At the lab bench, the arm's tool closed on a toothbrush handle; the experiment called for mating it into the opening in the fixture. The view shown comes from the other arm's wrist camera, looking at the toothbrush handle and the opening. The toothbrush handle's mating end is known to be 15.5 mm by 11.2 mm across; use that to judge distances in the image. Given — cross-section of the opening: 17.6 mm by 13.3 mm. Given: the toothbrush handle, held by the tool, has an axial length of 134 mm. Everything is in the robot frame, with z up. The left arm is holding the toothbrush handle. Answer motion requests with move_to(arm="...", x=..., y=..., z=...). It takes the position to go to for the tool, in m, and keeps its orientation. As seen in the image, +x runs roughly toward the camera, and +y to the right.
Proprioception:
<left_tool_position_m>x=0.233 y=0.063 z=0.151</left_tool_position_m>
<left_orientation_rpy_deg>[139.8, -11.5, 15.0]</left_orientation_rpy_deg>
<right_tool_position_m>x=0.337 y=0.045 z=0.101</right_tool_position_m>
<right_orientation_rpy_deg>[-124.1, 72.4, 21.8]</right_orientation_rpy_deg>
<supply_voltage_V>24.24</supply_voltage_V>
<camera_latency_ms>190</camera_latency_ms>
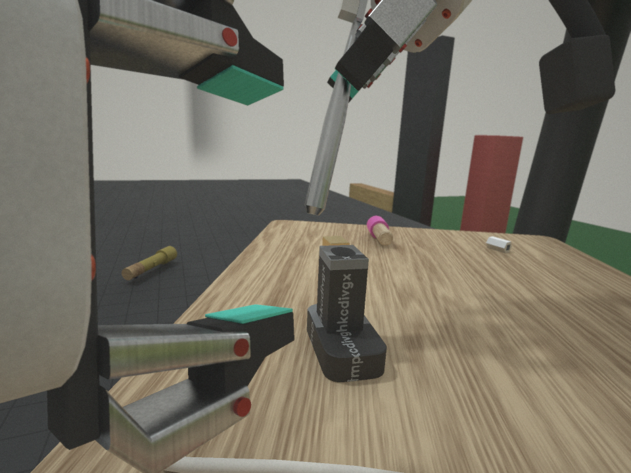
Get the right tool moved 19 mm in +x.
move_to(arm="right", x=0.356, y=0.045, z=0.101)
